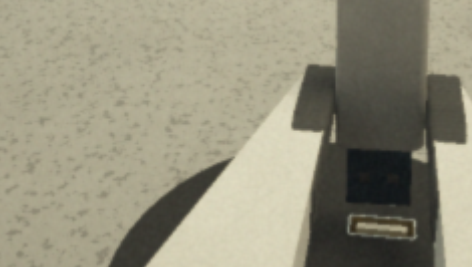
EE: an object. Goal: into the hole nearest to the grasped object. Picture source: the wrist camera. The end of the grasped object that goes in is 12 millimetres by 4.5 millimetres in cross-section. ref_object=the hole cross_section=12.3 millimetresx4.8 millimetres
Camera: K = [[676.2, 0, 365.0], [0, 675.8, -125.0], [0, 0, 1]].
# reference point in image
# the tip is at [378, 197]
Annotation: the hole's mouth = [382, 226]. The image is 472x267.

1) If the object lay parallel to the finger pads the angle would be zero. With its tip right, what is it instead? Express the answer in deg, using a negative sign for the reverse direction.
2
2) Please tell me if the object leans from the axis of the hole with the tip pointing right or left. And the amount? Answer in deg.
right, 2°
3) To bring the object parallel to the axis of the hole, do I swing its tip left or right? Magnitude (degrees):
left, 2°
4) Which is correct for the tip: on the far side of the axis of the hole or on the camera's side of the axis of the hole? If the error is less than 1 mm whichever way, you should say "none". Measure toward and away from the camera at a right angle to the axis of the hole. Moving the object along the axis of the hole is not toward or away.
none
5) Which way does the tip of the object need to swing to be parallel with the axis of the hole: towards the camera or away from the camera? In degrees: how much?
away, 1°
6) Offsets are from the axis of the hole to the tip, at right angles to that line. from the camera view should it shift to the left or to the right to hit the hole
to the right
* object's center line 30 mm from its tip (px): [382, 48]
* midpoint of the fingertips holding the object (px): [381, 86]
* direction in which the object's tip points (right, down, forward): [-0.02, 0.98, 0.18]
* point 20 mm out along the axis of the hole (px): [387, 132]
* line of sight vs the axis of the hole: 51°
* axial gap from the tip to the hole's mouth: 6.5 mm
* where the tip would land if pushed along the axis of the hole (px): [376, 227]
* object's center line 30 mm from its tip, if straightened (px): [387, 50]
